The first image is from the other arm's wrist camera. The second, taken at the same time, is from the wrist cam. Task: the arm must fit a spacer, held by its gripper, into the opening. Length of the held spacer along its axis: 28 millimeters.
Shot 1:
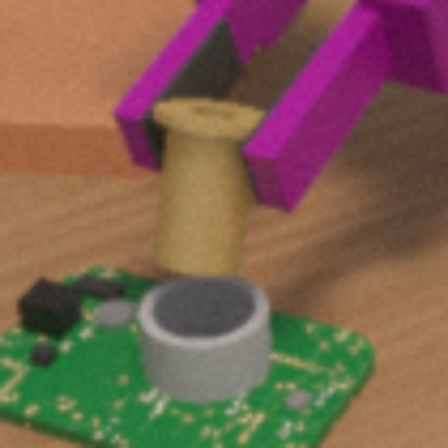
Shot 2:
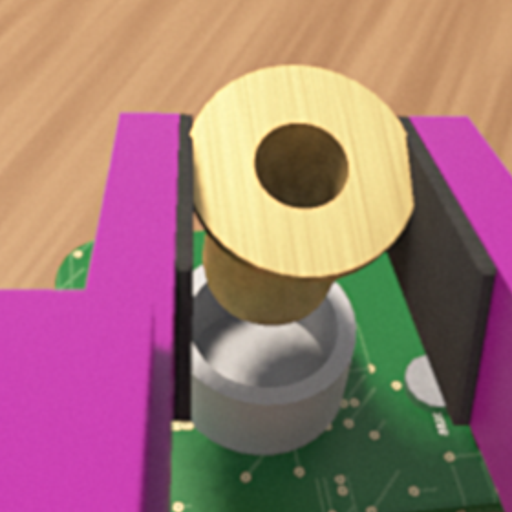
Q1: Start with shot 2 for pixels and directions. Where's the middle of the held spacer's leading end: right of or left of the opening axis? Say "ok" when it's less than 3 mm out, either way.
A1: ok
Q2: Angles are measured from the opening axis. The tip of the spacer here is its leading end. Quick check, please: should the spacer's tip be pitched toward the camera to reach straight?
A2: Yes
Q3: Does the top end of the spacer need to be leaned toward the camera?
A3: No
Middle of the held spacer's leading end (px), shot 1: (196, 262)
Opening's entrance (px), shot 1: (203, 309)
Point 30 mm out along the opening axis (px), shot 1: (193, 168)
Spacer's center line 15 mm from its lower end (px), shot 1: (206, 182)
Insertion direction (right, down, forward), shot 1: [0.05, 0.90, 0.43]
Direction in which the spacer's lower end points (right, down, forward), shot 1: [-0.13, 0.98, 0.14]
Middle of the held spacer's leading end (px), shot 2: (268, 261)
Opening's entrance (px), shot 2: (263, 321)
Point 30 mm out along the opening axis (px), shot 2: (281, 155)
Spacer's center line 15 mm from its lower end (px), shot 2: (284, 215)
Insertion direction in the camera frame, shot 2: [-0.01, 0.74, 0.67]
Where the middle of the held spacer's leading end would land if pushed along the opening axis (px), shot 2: (262, 314)
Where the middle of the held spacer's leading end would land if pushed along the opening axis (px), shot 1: (200, 312)
